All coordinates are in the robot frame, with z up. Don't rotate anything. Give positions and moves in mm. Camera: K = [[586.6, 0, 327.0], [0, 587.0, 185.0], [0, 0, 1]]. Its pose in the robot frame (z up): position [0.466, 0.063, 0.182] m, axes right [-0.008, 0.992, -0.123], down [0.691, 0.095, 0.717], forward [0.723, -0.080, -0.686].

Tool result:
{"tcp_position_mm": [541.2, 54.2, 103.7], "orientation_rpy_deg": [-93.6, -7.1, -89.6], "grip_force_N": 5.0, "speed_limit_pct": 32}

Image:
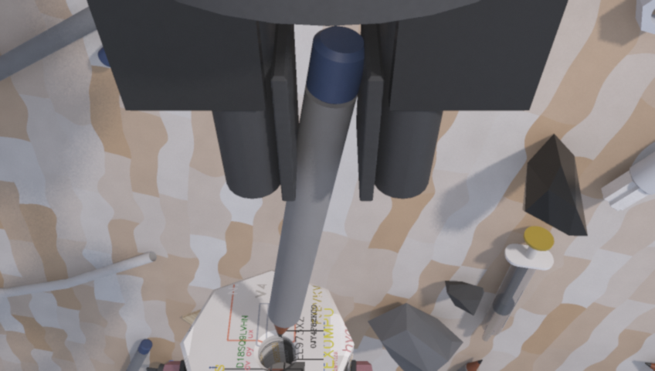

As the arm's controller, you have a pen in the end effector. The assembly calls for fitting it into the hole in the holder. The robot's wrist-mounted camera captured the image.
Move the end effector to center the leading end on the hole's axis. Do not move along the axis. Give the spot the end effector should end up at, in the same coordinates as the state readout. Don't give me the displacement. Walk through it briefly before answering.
Now at [541.2, 54.2, 103.7]
Move by [0.3, -0.1, 4.5]
x: 541.2 + 0.3 = 541.5
y: 54.2 - 0.1 = 54.1
z: 103.7 + 4.5 = 108.2
So: [541.5, 54.1, 108.2]
